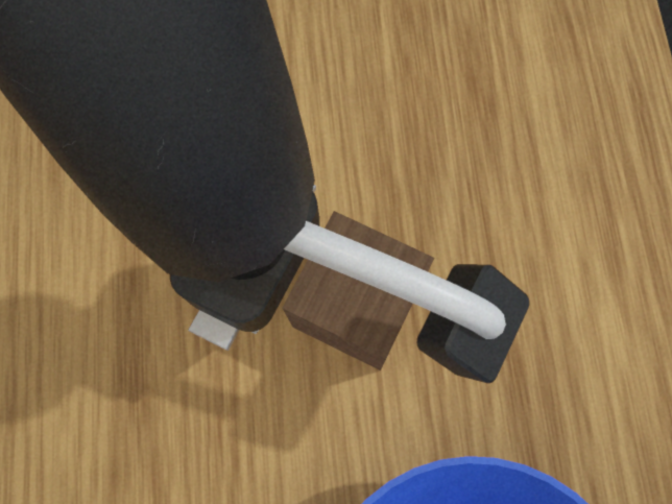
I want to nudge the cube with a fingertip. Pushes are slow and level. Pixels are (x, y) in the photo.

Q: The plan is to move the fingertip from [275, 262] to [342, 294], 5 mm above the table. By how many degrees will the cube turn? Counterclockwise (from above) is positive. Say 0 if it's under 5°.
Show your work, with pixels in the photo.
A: In the photo, it goes mostly right.
The center of mass is at [358, 295]. Projected to the push's height, it's at [358, 304].
The push's line passes through the center of mass.
Pushing right, through the center of mass, slides it with almost no turn.
Answer: 0
